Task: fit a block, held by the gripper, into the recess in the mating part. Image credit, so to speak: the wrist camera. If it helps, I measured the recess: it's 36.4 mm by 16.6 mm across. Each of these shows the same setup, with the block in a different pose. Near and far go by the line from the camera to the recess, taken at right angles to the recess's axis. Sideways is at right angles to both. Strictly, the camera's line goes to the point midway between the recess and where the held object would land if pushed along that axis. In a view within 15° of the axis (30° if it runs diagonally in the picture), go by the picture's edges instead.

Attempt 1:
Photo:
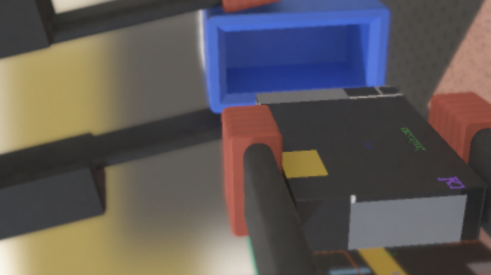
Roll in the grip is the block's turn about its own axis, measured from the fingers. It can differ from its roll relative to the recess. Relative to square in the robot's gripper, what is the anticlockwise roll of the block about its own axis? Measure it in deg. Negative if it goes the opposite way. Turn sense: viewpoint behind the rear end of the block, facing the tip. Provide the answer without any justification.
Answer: 0
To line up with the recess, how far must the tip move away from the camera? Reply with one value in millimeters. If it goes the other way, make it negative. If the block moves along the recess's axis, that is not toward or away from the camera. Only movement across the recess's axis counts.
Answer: -2.3
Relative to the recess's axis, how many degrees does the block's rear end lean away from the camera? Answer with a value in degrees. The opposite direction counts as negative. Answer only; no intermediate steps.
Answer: 0
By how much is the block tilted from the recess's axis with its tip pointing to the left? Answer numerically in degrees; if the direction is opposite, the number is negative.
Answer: 0
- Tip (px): (323, 110)

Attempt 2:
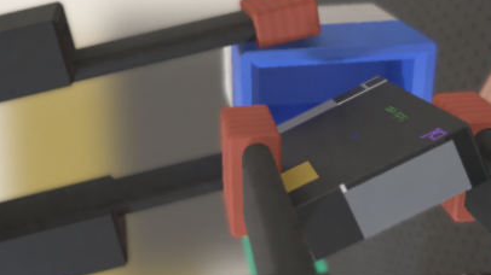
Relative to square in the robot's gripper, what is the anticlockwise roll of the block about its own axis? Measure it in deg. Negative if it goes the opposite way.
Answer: 24
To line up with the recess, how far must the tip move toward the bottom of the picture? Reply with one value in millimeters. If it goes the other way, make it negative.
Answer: -2.2
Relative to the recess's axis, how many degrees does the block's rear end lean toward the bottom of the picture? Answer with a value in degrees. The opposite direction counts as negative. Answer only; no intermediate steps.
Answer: -7
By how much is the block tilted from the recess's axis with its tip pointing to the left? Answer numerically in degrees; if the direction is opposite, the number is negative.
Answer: -1
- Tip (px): (324, 126)

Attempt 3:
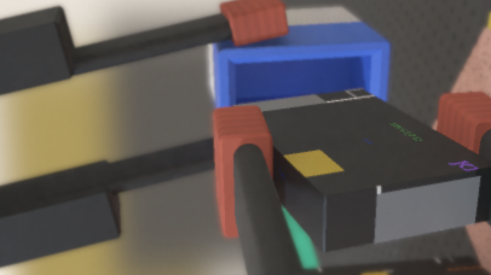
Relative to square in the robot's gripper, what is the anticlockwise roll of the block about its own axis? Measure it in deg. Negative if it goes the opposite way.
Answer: 0
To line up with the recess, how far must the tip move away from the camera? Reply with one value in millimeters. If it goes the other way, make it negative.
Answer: 8.4
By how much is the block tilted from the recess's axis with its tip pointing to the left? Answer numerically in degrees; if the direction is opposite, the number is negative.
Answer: 11
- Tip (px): (298, 117)

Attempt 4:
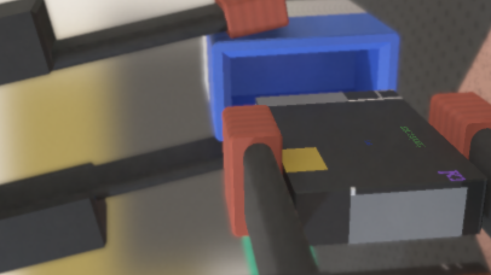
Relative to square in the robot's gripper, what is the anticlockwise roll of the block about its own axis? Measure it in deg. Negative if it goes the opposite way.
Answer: 0
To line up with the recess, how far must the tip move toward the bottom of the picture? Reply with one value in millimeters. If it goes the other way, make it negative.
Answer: 0.0
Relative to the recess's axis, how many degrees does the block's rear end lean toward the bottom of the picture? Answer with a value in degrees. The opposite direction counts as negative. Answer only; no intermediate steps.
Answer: 0
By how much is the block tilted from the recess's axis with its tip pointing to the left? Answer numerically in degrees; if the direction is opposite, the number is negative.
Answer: 0
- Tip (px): (323, 114)
